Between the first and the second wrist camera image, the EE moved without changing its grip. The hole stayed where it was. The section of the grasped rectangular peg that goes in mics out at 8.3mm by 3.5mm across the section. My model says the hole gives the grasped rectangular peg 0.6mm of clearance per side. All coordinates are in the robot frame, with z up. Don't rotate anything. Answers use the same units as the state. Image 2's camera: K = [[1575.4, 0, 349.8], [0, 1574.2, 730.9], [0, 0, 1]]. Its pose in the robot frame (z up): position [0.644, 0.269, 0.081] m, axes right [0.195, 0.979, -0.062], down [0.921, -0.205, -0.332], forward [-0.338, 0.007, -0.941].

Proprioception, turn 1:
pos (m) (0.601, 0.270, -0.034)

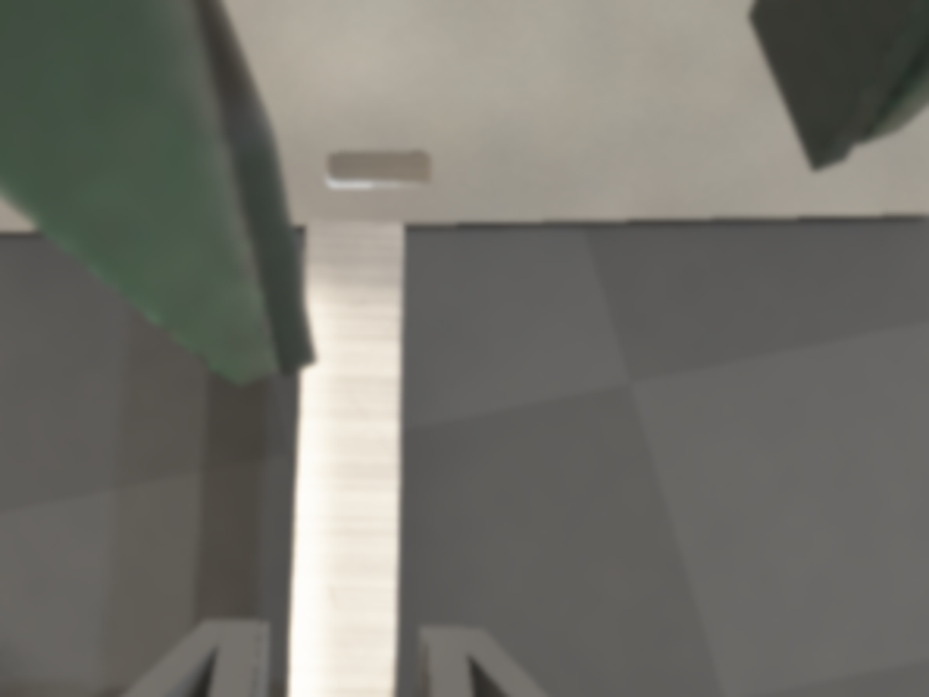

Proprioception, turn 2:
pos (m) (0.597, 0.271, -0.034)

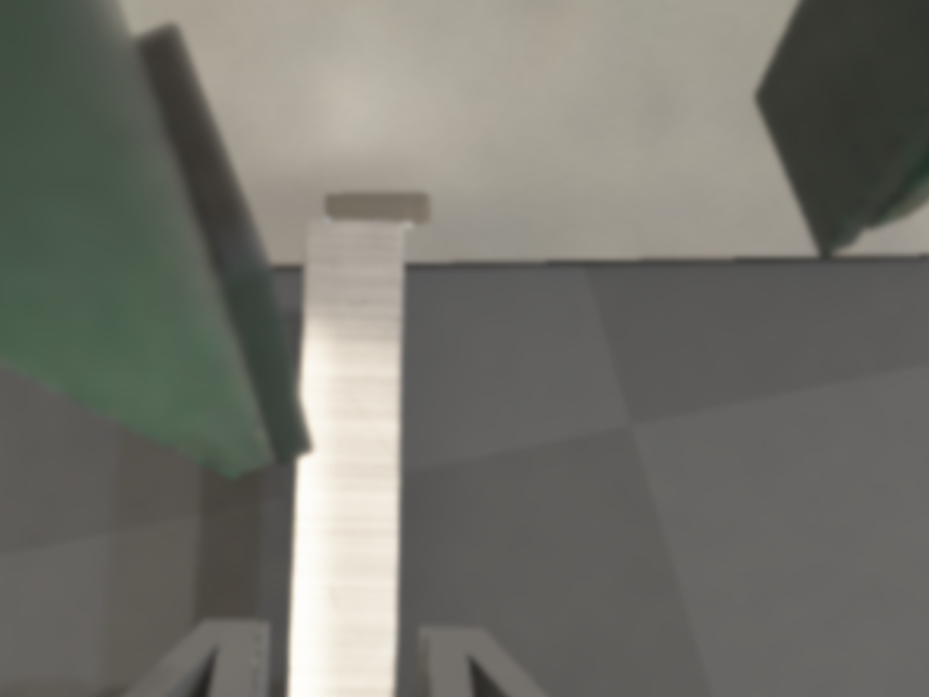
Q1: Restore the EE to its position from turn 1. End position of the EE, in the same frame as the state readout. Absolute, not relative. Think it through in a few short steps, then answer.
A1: Now at (0.597, 0.271, -0.034)
Move by (0.004, -0.001, 0.000)
x: 0.597 + 0.004 = 0.601
y: 0.271 - 0.001 = 0.270
z: -0.034 + 0.000 = -0.034
Final answer: (0.601, 0.270, -0.034)
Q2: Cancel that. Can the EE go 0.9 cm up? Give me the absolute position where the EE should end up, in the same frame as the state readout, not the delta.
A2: (0.597, 0.271, -0.025)
